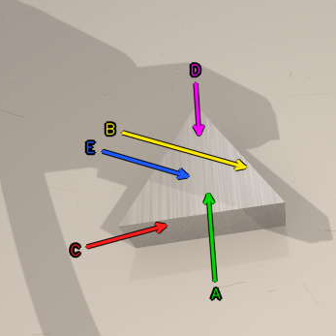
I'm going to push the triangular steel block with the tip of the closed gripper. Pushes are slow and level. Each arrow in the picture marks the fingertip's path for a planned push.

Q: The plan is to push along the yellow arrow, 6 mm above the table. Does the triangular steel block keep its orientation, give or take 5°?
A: No.
